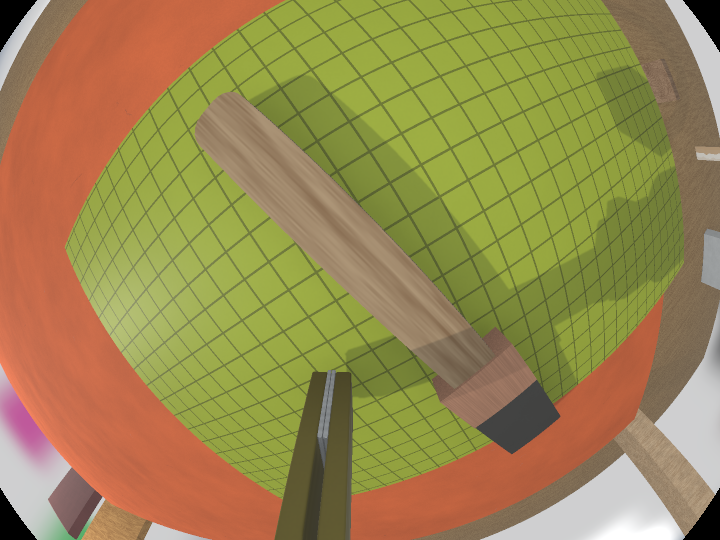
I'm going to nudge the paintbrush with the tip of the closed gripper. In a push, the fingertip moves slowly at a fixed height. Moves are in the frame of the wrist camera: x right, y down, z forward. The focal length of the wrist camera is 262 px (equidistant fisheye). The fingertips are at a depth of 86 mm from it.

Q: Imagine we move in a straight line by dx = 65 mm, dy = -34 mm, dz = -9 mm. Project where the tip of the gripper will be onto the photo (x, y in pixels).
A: [523, 300]

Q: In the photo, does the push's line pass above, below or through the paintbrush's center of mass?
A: Above it

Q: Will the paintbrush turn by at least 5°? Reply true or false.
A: true
